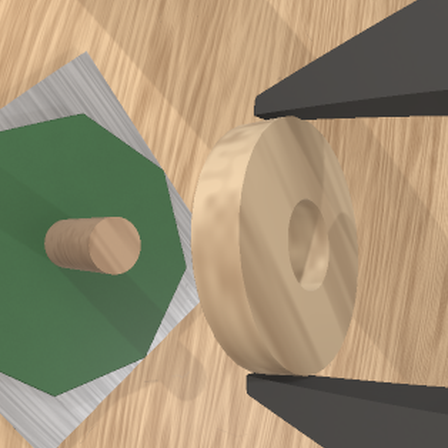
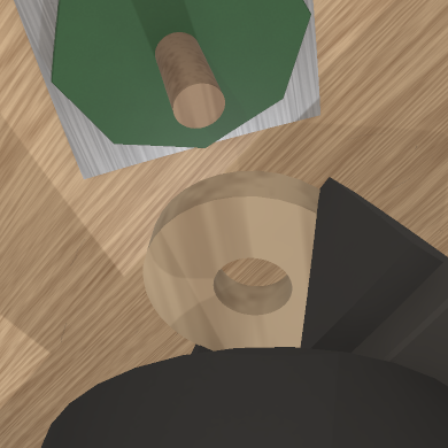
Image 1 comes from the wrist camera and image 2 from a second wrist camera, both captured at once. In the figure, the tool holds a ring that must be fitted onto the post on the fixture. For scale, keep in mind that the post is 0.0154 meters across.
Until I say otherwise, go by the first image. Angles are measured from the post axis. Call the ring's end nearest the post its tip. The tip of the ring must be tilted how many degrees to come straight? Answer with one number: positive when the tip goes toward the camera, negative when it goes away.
-20°
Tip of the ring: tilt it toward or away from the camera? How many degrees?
Away, 20°
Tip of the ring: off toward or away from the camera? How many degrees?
Toward, 20°
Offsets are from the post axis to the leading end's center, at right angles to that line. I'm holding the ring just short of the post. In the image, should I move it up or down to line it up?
down
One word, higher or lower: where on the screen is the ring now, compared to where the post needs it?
higher
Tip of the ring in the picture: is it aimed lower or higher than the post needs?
lower
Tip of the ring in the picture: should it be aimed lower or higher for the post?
higher
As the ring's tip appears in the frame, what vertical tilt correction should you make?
Tip tilted up
